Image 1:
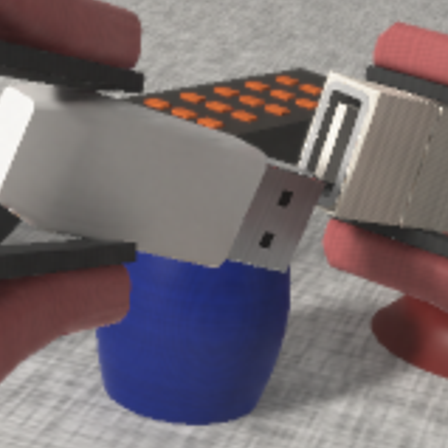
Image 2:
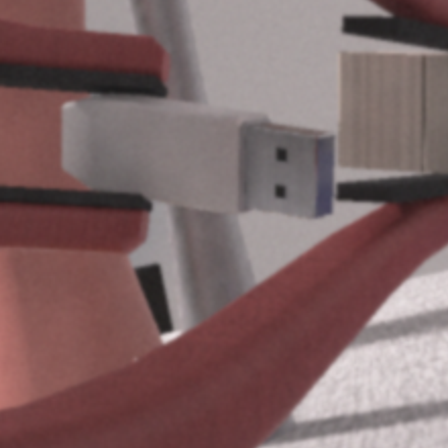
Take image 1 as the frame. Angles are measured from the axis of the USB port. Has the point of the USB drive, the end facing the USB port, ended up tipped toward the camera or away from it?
Toward the camera
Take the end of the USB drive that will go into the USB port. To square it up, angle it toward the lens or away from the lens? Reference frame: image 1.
Away from the lens
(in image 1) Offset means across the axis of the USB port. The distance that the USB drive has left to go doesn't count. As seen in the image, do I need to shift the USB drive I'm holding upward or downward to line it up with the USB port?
upward
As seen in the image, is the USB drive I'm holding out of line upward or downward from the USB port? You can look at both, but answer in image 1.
downward
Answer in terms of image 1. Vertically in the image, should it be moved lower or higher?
Higher
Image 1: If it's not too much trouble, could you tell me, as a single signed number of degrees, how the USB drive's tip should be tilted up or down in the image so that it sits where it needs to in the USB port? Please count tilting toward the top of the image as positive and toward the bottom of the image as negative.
+5°
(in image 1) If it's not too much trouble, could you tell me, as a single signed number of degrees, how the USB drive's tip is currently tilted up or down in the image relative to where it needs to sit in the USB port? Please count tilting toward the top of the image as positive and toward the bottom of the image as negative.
-5°
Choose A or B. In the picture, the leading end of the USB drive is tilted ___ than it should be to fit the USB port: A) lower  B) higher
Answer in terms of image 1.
A
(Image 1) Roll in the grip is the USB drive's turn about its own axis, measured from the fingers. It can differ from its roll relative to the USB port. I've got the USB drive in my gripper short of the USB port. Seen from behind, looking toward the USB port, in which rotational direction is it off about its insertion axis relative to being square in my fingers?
Clockwise
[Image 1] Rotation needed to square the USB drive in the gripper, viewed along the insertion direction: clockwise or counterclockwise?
Counterclockwise
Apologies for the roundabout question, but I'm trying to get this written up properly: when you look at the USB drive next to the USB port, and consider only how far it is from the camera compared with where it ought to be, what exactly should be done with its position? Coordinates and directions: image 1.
Move it closer to the camera
